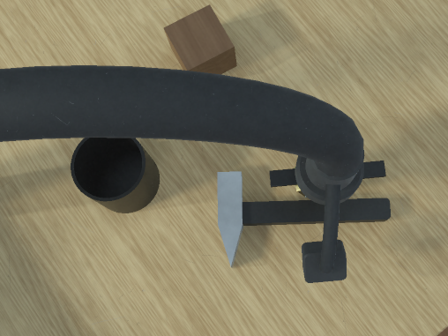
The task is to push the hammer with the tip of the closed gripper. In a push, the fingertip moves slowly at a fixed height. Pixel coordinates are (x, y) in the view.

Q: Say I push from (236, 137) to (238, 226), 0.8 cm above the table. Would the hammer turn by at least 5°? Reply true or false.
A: false
